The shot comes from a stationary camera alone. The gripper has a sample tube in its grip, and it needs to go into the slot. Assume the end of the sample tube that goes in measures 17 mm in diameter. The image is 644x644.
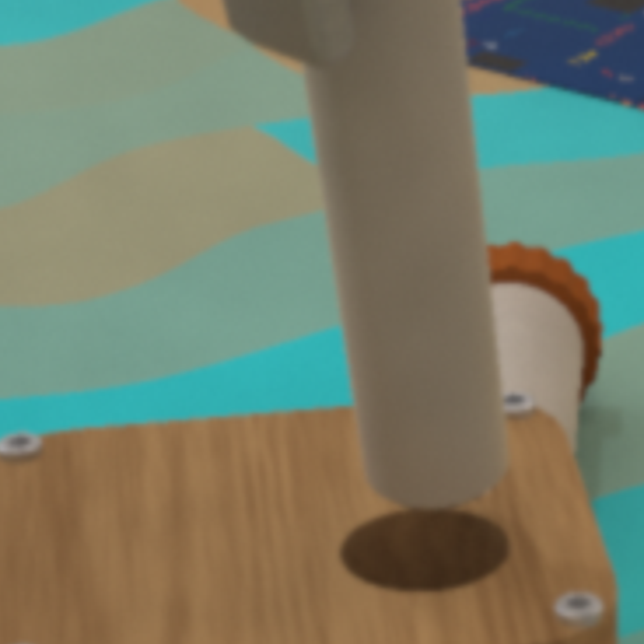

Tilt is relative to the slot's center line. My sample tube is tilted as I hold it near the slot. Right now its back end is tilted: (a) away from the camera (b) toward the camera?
b
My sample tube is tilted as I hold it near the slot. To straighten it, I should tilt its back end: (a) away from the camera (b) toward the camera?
a
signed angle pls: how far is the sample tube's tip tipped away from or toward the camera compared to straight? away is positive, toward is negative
+10°
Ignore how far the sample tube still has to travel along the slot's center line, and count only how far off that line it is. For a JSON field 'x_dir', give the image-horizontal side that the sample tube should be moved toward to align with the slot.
left
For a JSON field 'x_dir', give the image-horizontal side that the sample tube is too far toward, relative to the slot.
right
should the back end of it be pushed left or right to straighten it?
right
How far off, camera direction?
3 mm too far from the camera.
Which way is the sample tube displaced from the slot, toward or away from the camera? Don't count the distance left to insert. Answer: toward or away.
away
